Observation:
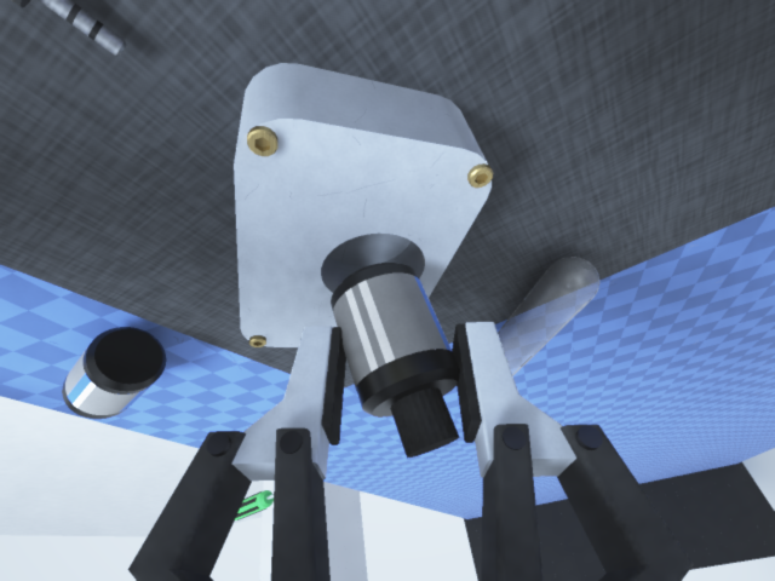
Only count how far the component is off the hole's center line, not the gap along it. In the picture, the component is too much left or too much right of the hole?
Too much left
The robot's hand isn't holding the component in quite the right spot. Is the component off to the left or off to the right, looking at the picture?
It's off to the left.
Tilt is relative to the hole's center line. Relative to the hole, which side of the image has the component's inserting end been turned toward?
Left
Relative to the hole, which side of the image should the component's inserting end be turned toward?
Right
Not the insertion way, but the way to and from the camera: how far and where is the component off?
4.2 mm too far from the camera
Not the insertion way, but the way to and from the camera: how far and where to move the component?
4.2 mm closer to the camera
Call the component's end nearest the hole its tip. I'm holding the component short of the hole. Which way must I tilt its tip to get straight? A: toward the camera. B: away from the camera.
B
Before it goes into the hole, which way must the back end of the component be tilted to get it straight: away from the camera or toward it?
The back end must be tilted 6° toward the camera.
